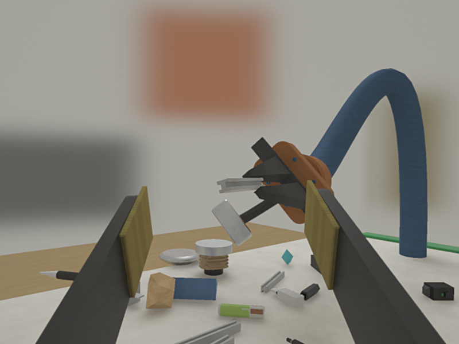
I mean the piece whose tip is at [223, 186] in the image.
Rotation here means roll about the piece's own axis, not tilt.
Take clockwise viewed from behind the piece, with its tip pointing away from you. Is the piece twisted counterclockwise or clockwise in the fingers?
Counterclockwise

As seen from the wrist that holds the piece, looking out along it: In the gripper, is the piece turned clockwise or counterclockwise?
Counterclockwise
